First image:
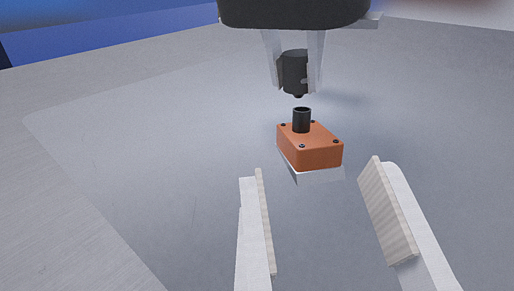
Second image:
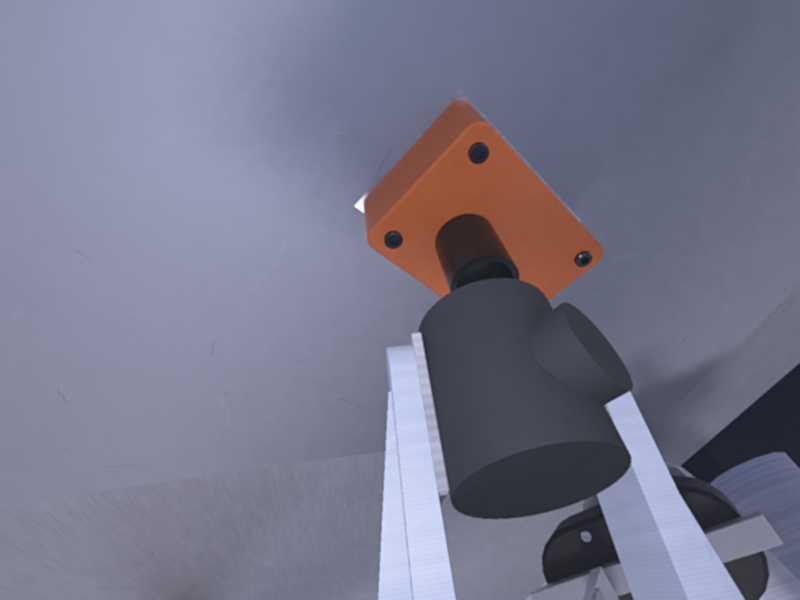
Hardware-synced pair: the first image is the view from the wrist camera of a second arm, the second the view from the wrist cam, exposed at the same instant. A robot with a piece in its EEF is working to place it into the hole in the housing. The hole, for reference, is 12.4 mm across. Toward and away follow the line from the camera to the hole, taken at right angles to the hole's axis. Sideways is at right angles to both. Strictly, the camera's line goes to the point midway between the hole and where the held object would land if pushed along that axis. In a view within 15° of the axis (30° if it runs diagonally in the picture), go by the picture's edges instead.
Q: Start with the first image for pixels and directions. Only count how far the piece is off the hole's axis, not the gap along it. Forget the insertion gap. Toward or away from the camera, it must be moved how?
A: Toward the camera

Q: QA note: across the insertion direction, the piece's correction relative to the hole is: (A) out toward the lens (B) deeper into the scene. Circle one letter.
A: A

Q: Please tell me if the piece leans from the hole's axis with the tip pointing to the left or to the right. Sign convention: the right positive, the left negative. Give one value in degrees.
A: +2.0

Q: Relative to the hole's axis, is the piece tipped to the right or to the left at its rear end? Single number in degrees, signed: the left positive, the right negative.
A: +2.0

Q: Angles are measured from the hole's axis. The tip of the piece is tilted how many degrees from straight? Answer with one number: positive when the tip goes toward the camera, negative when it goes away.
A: -5.8°

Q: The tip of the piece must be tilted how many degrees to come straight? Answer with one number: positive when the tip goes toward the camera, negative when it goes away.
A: +5.8°

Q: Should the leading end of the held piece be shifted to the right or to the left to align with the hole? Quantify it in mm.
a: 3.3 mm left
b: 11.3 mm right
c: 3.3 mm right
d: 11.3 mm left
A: c

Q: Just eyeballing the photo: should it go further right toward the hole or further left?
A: It should go further right.

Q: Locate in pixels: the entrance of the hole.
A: (301, 109)

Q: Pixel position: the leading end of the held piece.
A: (298, 96)

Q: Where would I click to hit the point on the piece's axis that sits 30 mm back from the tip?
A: (298, 59)

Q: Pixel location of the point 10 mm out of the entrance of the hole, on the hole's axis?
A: (302, 97)

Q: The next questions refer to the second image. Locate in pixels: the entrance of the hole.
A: (485, 284)

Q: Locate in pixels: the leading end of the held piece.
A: (474, 302)

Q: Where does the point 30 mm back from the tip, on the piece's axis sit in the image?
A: (526, 448)

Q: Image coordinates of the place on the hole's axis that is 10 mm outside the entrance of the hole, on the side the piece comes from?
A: (498, 314)

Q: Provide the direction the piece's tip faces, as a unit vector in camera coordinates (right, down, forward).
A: [-0.13, -0.70, 0.71]

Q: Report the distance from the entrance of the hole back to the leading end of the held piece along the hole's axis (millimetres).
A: 8.9 mm

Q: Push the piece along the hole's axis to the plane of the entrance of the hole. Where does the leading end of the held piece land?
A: (463, 276)

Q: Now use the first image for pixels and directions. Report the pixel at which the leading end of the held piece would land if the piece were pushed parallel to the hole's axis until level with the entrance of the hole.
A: (297, 107)
